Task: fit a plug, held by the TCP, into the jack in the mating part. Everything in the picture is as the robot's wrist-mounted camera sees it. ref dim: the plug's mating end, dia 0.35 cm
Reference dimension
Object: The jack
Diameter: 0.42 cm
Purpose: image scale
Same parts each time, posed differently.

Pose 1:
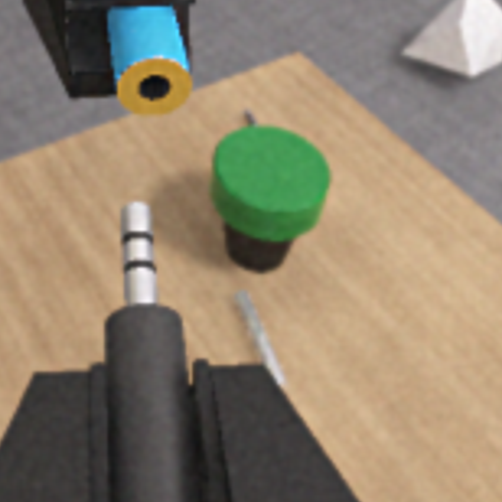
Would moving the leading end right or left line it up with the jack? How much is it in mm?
Right, 4.7 mm
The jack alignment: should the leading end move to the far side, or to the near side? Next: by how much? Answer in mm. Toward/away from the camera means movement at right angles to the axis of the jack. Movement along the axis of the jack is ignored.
Near side, 4.8 mm
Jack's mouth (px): [154, 87]

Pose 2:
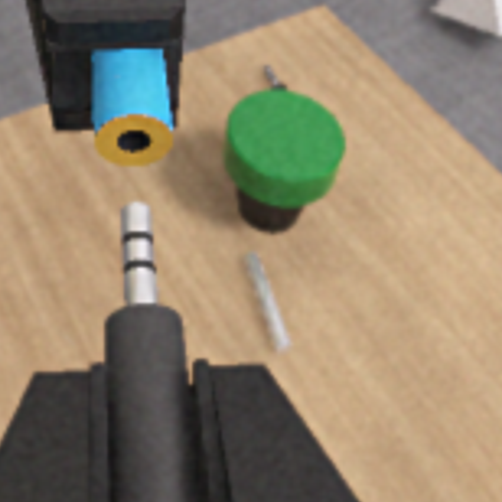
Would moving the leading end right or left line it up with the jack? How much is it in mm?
Right, 0.4 mm
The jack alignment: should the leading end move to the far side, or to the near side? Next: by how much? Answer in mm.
Near side, 1.8 mm
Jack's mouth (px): [133, 141]

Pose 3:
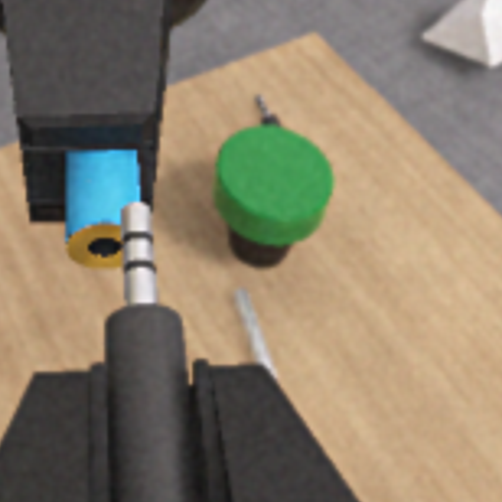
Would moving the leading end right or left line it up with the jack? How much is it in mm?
Left, 3.8 mm
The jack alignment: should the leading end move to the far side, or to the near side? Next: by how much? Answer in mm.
Far side, 9.3 mm
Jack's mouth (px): [104, 247]
